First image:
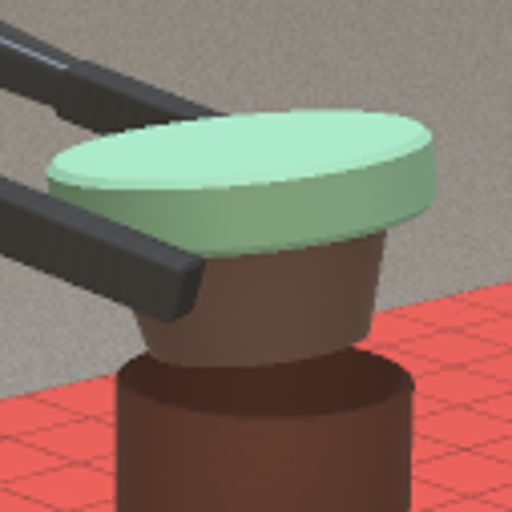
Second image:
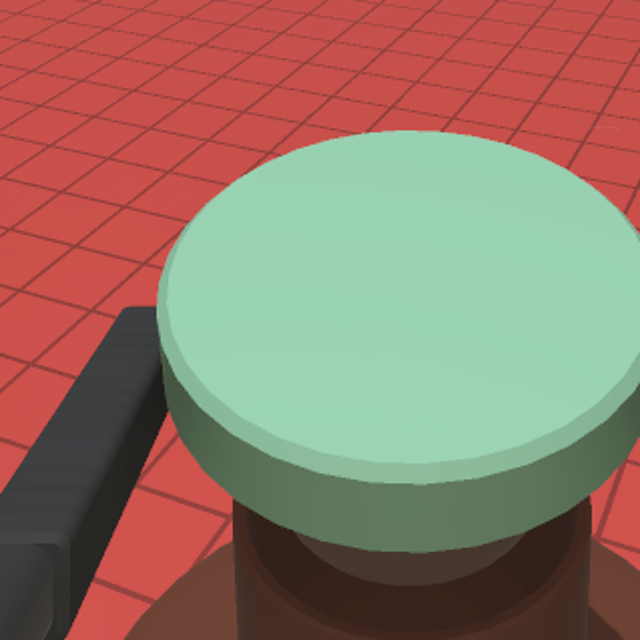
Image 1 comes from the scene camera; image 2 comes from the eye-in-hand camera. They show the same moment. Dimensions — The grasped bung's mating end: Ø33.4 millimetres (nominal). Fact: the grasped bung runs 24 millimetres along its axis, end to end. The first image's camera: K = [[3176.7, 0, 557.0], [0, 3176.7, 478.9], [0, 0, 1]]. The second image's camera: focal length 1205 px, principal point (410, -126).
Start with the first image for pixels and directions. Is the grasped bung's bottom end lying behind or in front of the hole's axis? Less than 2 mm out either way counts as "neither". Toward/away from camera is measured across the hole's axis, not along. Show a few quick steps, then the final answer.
The first image: bottom at (259, 340), hole at (265, 375)
The second image: bottom at (410, 461), hole at (411, 490)
Let g be the gap along the axis, d the offset away from the first image's camera, and s the offset to the right in the first image
s ≈ -0.8 mm
In the first image it looks 4.3 mm out along the axis: 0.96 g + 0.28 d = 4.3
In the second image it looks -0.2 mm across the axis (right is positive): -0.92 d - 0.39 s = -0.2
Solving: g = 4.3 mm, d = 0.6 mm
Answer: neither
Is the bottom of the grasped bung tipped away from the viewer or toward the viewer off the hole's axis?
Toward
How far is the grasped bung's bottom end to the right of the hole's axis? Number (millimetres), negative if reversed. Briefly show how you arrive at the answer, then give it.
Bottom at (259, 340), hole at (265, 375)
Gap along the axis ≈ 4.4 mm
Pushed straight in, it lands at (258, 374)
Its miss has a component of 6.9 px to the left
Scale that way ≈ 8.15 px/mm
Offset = 6.9 / 8.15 = 0.8 mm
Answer: -0.8
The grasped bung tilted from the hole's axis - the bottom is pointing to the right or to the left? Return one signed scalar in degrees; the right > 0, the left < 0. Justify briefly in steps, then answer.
Bottom at (259, 340)
20 mm back along its center line: (242, 179)
If it were straight, that would be at (262, 180)
The difference has a component of 19.7 px to the left
At about 8.3 px/mm, that's 19.7 / 8.3 = 2.4 mm
Its upper end leans asin(2.4 / 20) = 7° that way, so its bottom points to the right
Answer: +7
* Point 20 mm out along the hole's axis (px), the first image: (268, 216)
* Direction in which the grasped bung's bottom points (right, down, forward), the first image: [0.08, 0.96, 0.27]
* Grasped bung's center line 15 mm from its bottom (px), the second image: (410, 345)
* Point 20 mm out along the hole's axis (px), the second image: (410, 320)
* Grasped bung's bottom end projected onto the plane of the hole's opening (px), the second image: (410, 498)
